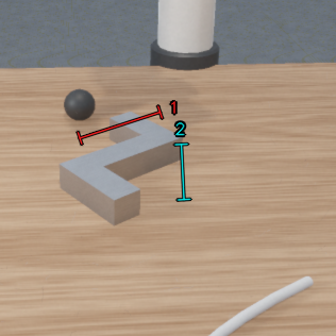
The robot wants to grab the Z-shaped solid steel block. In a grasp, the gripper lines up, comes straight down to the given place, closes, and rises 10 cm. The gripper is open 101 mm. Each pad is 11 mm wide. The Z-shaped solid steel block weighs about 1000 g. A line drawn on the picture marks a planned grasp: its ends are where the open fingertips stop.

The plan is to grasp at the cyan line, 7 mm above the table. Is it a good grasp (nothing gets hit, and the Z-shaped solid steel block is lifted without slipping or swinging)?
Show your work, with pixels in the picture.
Open fingertips: (184, 199) and (181, 144)
Way in: clear.
The fingers overlap it by 16 mm from their tips.
They only catch its edge, so the first finger pushes it aside.
Answer: No
